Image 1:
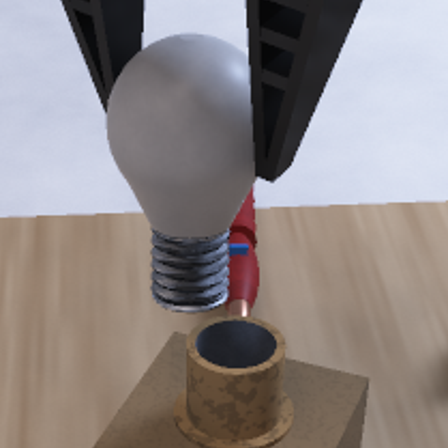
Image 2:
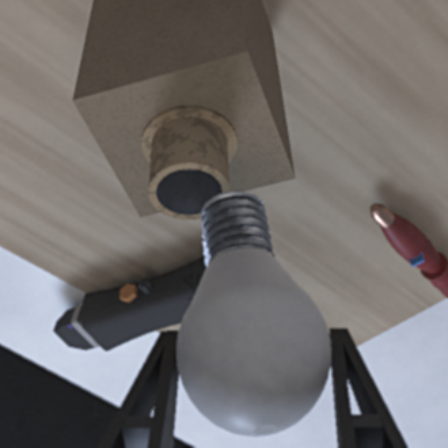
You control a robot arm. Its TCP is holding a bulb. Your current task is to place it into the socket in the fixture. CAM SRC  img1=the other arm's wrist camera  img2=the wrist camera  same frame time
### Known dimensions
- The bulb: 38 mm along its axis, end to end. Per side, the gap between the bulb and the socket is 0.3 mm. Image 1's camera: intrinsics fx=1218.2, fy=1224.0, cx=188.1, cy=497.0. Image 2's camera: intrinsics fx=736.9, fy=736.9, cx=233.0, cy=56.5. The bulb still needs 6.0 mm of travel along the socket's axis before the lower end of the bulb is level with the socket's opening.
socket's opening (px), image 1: [235, 343]
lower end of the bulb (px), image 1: [189, 296]
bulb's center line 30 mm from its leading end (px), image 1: [191, 98]
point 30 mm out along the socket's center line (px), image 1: [241, 164]
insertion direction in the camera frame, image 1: [0.00, 0.73, 0.68]
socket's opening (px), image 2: [189, 192]
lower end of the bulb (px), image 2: [232, 209]
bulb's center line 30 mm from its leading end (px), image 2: [257, 373]
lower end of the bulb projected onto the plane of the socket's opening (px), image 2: [231, 185]
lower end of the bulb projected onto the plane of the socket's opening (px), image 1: [189, 329]

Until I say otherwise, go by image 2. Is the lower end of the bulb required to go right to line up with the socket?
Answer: no

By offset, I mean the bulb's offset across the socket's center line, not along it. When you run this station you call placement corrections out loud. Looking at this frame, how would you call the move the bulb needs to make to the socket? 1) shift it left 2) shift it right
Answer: 1

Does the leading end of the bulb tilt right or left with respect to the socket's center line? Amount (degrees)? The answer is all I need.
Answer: left, 4.8 degrees

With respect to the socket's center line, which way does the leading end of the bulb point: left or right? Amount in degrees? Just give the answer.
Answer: left, 4.8 degrees

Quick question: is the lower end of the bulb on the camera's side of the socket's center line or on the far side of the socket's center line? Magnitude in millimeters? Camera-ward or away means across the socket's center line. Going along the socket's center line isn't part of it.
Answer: camera's side, 1.6 mm

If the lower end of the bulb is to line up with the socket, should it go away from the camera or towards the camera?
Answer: away

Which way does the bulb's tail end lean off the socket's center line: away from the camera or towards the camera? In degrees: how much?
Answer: away, 6.4 degrees

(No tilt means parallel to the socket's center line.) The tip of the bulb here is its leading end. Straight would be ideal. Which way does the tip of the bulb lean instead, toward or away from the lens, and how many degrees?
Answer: Toward the lens, 6.4°

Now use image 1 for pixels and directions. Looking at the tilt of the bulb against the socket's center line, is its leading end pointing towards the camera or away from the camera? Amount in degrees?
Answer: towards, 7.9 degrees

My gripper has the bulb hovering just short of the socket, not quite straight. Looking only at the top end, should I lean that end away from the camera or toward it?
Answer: Toward the camera.

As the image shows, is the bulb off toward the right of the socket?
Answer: No
